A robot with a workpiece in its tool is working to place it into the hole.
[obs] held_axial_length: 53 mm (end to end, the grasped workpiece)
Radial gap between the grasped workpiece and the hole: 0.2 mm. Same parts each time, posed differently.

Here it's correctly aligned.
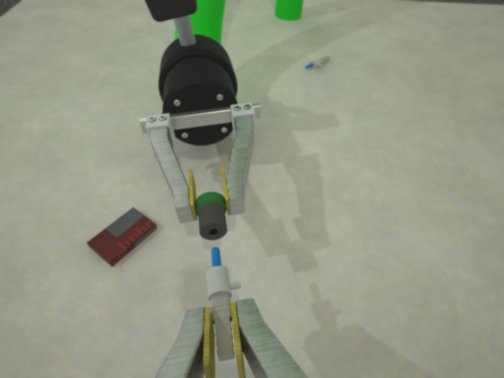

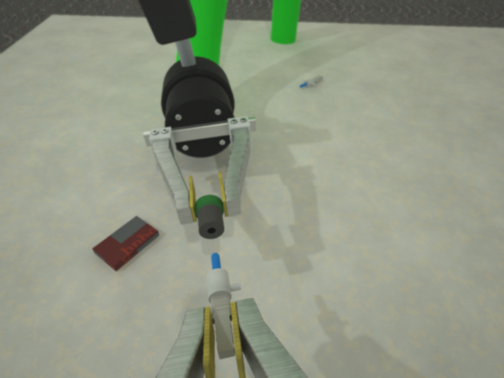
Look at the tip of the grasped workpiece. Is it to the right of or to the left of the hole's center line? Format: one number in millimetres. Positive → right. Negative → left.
0.5
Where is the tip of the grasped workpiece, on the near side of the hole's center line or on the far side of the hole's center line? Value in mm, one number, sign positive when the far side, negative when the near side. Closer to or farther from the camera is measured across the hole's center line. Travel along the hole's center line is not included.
-3.9
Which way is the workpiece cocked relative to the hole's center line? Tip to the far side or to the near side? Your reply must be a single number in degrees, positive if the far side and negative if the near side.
4
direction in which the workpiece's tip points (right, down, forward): [-0.18, -0.55, 0.81]

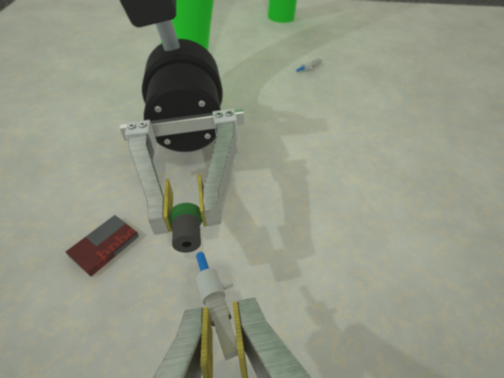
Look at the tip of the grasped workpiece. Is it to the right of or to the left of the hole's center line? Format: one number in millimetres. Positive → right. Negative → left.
6.5
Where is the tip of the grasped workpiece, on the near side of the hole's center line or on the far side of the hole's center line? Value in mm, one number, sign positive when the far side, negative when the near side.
-0.7
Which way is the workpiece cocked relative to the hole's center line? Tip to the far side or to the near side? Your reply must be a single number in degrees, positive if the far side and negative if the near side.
4
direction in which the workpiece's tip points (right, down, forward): [-0.36, -0.60, 0.72]

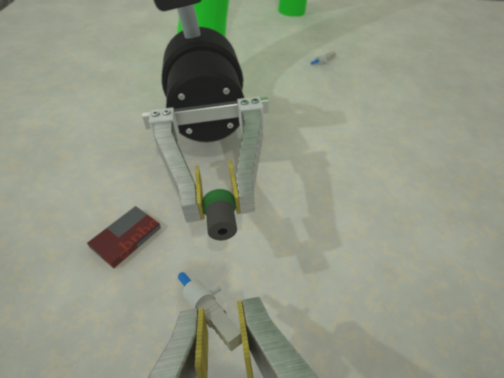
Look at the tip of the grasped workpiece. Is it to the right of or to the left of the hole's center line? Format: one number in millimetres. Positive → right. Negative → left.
-22.6
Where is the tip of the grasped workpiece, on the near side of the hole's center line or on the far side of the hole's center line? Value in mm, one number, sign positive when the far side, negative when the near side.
21.6
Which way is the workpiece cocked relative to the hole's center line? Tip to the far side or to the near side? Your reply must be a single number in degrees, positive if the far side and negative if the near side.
22
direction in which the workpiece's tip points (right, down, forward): [-0.58, -0.28, 0.76]

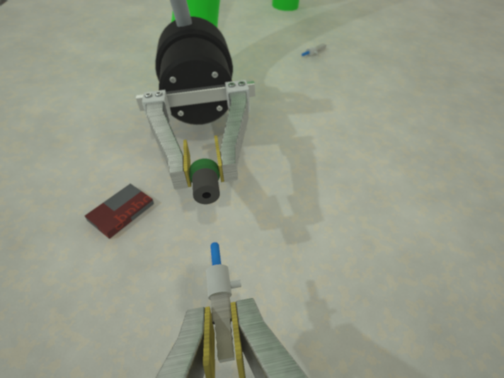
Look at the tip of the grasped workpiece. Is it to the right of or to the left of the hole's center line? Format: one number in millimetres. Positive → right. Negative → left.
1.7
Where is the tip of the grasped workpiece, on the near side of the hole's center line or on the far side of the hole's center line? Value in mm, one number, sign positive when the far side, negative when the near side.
5.5
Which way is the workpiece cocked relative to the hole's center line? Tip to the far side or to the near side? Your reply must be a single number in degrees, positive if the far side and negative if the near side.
-8
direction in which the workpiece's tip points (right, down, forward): [-0.17, -0.76, 0.62]

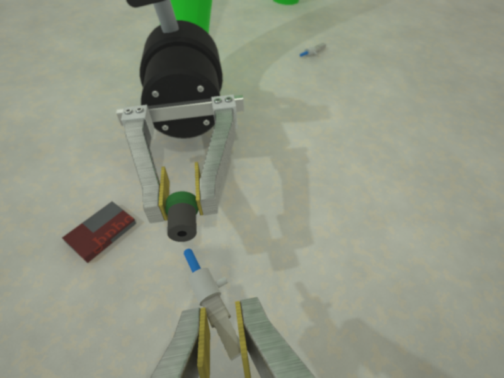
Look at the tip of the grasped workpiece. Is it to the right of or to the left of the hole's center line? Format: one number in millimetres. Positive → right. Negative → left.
2.5
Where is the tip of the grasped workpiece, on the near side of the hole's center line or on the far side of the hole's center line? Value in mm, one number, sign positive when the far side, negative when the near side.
-2.1
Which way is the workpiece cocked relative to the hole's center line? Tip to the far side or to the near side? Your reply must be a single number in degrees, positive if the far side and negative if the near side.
-4
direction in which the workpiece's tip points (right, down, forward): [-0.49, -0.70, 0.52]

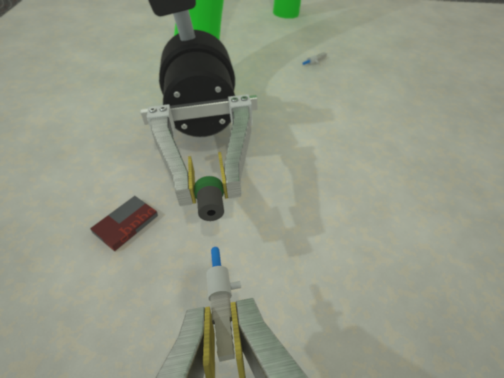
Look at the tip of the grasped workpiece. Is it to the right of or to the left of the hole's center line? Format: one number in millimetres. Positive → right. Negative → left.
0.1
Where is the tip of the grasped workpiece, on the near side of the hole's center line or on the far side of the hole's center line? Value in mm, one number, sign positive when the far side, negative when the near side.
-0.1
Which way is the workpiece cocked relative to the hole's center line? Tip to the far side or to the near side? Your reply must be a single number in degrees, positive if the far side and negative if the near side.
0
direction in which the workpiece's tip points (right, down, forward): [-0.17, -0.67, 0.72]

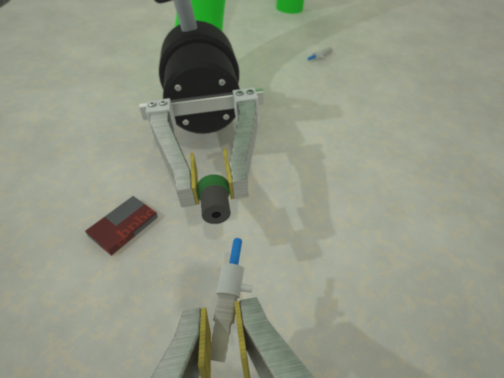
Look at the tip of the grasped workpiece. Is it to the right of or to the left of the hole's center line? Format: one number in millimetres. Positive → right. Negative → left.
9.2
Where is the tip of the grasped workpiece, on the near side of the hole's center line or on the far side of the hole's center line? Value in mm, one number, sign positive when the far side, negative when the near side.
1.8
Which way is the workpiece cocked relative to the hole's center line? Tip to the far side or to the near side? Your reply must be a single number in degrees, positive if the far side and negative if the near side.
-17
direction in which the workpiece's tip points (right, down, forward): [0.15, -0.85, 0.51]
